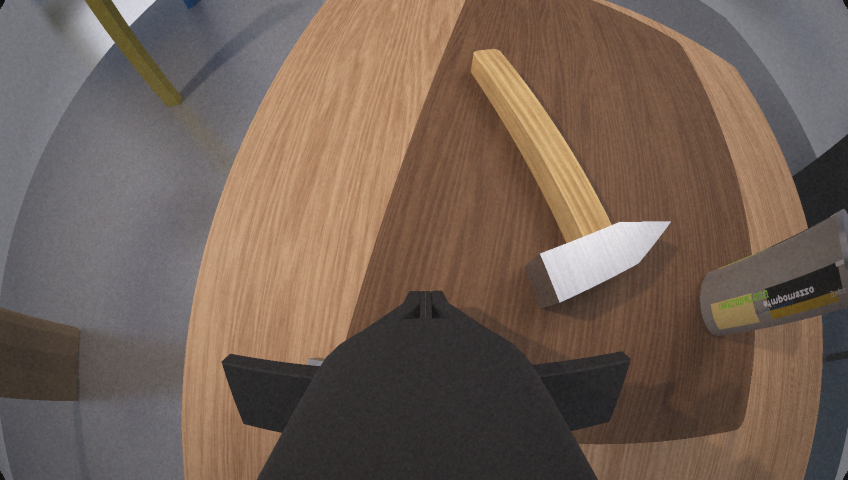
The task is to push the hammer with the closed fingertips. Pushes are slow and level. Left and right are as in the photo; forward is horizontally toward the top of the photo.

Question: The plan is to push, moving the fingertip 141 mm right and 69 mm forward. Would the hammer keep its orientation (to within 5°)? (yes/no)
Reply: no

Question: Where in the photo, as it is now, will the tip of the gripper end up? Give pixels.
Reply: (628, 191)

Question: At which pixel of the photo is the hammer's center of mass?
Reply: (591, 244)

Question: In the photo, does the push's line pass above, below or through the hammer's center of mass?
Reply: Above it
